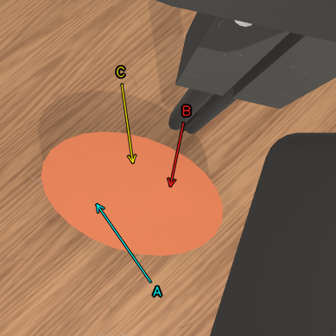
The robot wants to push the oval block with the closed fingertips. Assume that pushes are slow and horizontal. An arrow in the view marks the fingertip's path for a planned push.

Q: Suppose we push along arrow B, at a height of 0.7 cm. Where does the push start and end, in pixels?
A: From (183, 122) to (170, 186)

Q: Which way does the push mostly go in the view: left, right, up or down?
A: down

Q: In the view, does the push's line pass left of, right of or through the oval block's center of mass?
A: Right of it

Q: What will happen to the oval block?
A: It slides, and turns clockwise by about 20° (seen from above).
